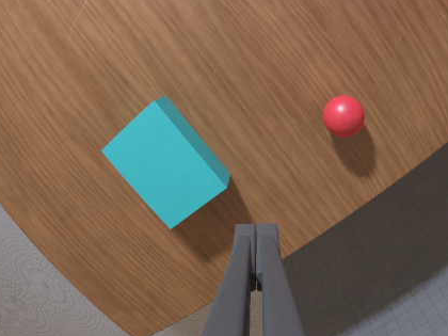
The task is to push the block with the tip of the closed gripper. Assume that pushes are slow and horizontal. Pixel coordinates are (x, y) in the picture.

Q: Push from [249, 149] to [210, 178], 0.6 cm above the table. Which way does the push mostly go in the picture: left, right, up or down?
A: left

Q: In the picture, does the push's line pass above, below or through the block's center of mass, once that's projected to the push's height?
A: Below it

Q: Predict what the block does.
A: It slides, and turns clockwise by about 20° (seen from above).
